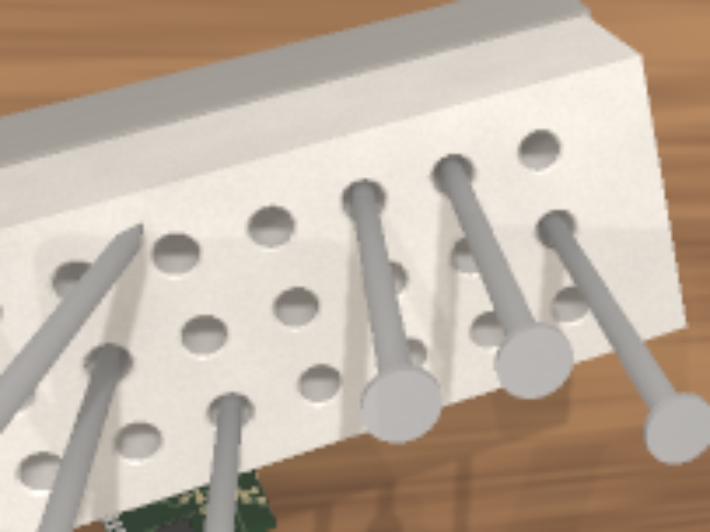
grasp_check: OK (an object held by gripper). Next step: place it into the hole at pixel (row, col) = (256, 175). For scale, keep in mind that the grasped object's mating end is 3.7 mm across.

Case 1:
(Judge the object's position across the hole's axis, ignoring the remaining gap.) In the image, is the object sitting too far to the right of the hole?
No
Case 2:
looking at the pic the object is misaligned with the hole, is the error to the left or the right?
to the left
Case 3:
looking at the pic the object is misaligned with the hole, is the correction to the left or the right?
to the right
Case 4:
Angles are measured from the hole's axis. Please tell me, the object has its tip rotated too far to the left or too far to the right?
Too far to the right.
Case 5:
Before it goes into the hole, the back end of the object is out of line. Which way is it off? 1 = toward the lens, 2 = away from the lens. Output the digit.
2
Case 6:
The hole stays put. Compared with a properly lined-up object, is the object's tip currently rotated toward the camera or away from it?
The tip is rotated 6° toward the camera.
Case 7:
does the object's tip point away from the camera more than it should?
no
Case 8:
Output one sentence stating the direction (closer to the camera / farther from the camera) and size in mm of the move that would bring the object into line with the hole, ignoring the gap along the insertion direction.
Move it 4.7 mm farther from the camera.
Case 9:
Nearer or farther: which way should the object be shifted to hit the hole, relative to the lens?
Farther
